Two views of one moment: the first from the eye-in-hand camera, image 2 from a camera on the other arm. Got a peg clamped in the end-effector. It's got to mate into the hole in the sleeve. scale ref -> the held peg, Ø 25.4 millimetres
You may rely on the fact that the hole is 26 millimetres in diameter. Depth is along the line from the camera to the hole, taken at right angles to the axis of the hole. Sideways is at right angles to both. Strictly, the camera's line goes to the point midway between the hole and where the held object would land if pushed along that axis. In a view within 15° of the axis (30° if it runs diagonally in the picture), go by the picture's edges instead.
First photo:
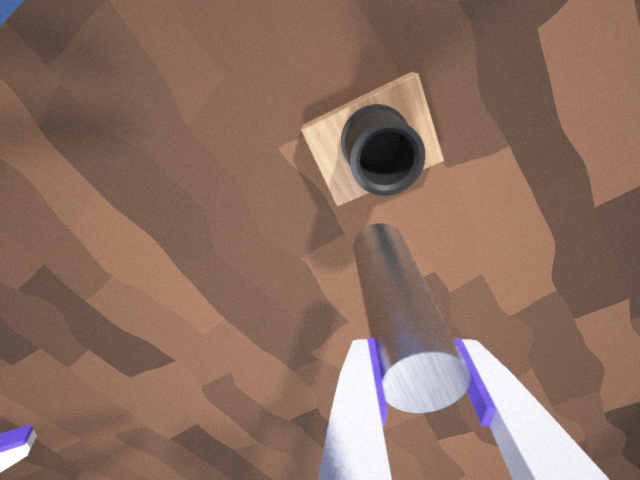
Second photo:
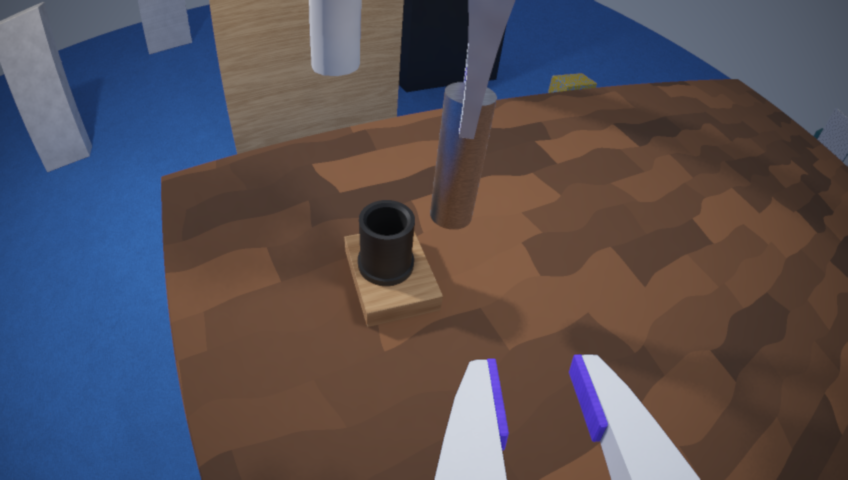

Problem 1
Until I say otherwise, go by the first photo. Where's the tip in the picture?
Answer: (378, 246)
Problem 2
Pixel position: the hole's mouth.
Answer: (387, 160)
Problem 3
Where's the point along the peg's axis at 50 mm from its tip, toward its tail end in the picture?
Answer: (401, 314)
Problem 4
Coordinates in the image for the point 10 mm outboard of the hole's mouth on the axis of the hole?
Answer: (391, 166)
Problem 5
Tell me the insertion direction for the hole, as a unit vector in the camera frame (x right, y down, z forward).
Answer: [0.00, -0.47, 0.88]
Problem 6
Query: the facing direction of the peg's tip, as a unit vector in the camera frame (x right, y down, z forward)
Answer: [-0.02, -0.47, 0.88]
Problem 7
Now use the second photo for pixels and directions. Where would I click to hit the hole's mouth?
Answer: (386, 218)
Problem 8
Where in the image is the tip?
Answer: (451, 214)
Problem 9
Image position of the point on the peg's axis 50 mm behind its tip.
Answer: (462, 144)
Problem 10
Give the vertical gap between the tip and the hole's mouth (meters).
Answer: 0.0135 m
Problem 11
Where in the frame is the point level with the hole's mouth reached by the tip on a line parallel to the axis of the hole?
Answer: (448, 230)
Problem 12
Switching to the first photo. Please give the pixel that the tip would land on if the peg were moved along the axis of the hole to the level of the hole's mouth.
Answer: (374, 233)
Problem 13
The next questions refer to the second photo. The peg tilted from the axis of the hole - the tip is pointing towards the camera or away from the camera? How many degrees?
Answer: towards, 1.0 deg
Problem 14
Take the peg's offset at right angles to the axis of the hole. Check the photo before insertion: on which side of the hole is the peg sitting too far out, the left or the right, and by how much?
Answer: The right, 38.8 mm
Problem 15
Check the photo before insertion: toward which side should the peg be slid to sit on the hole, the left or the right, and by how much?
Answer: The left, 38.8 mm
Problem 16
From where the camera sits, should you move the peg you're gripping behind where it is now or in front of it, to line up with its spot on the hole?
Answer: Behind
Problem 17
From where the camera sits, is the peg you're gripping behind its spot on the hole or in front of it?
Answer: In front
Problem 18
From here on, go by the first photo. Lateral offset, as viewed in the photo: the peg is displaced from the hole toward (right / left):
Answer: Left
